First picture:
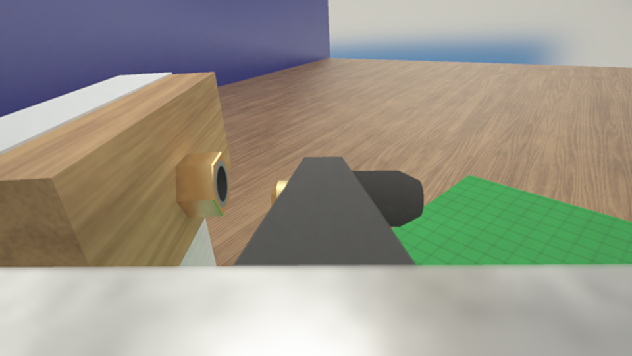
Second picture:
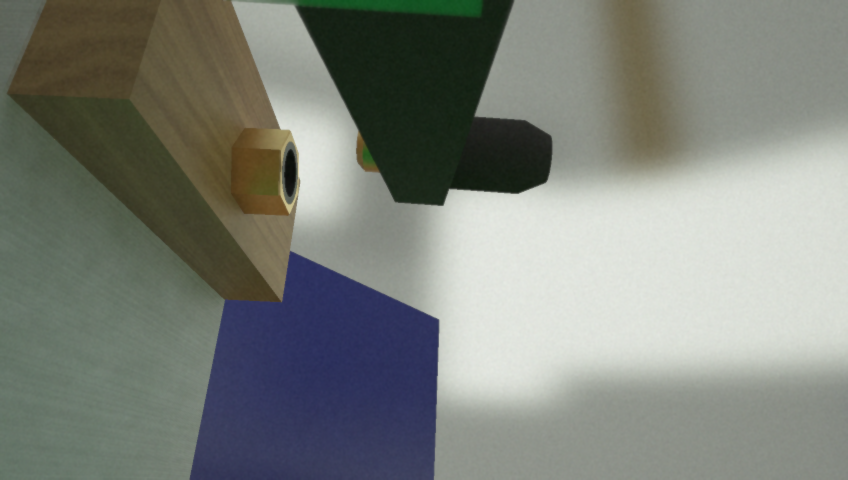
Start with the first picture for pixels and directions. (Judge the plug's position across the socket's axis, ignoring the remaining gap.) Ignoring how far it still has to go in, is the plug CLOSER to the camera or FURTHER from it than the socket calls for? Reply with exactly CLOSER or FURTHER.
CLOSER
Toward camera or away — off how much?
13.9 mm toward the camera.
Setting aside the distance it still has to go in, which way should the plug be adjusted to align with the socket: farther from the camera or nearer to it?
Farther
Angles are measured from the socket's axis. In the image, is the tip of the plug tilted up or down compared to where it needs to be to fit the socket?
up
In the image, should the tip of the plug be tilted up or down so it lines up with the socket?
down
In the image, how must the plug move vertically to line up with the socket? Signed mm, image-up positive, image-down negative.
+6.7 mm
